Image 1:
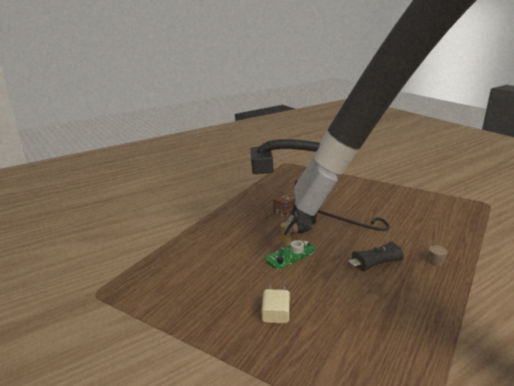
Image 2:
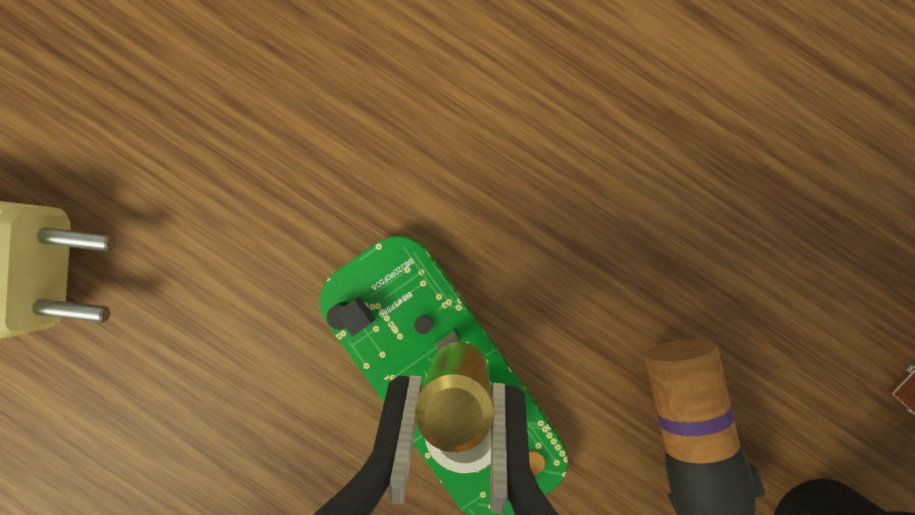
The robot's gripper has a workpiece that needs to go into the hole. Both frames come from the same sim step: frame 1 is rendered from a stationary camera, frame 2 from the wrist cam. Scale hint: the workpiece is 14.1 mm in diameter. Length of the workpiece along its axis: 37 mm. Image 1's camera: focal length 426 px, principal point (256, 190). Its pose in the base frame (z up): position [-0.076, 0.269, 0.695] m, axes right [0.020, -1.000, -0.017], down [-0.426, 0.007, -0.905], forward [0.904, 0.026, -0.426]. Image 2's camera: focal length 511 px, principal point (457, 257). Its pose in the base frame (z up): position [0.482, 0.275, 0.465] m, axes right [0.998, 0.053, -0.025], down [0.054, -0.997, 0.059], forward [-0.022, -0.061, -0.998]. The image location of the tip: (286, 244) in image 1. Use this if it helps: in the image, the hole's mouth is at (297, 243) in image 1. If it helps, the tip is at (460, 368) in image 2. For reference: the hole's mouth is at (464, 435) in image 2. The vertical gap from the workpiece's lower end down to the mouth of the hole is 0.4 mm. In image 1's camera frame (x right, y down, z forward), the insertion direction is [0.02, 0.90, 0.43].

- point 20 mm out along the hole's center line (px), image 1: (297, 232)
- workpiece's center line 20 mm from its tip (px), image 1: (285, 233)
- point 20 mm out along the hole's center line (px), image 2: (463, 473)
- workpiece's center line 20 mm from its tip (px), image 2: (457, 390)
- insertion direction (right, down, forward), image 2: [0.02, -0.06, 1.00]
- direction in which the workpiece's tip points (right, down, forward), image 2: [0.04, -0.01, 1.00]
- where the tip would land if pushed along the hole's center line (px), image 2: (460, 368)
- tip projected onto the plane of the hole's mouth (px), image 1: (286, 244)
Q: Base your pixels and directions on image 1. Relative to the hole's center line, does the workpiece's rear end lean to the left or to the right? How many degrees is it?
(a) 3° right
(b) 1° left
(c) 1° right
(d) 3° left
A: d
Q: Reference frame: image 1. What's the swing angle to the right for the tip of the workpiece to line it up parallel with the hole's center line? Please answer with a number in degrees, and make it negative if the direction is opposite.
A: -3
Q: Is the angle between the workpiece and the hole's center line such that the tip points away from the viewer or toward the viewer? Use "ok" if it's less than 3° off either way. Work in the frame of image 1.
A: ok
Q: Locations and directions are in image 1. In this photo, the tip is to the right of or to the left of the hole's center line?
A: left
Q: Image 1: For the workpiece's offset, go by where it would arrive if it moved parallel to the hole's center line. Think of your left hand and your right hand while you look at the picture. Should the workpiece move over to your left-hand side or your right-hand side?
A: It should move over to the right-hand side.
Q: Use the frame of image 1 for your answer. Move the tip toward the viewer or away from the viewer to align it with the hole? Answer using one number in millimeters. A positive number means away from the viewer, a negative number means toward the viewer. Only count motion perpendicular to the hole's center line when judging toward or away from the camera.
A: 3.1
